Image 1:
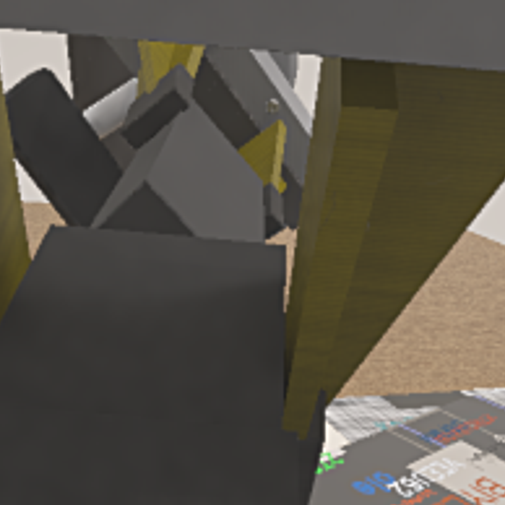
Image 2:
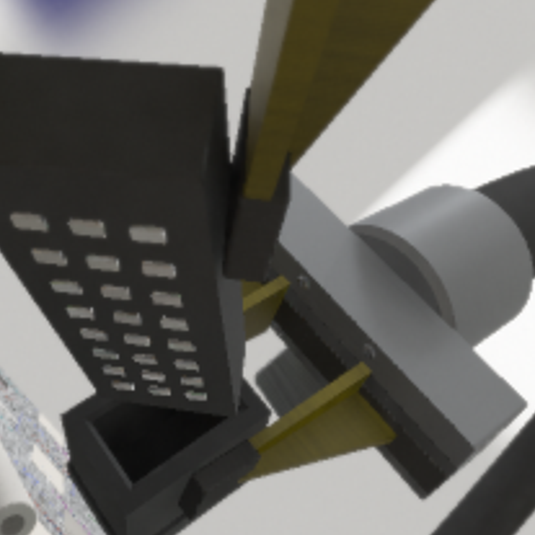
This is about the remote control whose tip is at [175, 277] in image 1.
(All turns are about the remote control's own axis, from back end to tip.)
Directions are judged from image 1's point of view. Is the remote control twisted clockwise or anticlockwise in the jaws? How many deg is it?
Anticlockwise, 4°
